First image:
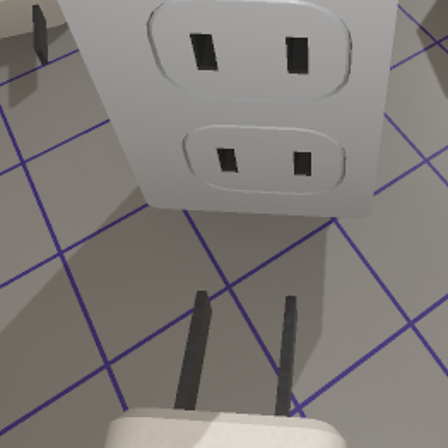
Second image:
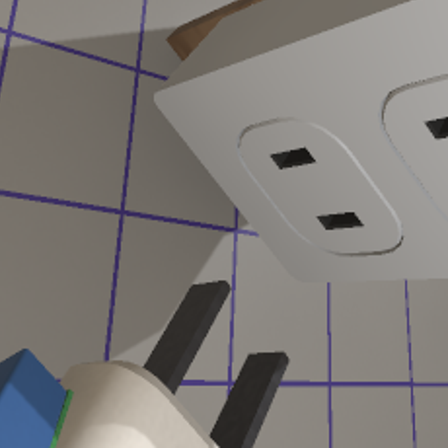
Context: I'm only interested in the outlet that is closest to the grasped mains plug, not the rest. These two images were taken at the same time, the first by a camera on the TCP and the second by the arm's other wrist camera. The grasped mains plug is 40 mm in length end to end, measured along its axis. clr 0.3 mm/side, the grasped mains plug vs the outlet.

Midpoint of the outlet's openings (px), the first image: (264, 162)
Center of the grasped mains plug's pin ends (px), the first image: (248, 301)
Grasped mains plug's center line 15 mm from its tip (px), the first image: (232, 416)
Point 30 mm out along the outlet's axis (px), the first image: (241, 353)
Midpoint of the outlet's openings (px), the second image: (316, 190)
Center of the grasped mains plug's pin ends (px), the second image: (241, 319)
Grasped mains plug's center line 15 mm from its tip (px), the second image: (185, 431)
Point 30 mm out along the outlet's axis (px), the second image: (213, 368)
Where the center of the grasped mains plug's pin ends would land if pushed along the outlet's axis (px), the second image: (316, 190)
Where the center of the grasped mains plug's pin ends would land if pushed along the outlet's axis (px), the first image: (265, 162)

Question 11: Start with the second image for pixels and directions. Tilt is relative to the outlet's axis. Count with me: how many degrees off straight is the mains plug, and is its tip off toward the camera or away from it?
4 degrees, away from the camera.

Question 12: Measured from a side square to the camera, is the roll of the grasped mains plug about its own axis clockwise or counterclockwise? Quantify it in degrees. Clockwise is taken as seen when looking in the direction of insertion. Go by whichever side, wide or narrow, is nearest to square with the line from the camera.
Clockwise, 35°

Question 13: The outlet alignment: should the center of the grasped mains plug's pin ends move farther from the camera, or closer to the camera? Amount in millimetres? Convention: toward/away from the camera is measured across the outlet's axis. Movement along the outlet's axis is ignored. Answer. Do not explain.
0 mm

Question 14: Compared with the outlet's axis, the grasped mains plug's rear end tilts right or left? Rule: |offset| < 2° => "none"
Right

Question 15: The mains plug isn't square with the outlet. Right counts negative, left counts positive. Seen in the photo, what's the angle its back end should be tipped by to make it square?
3°
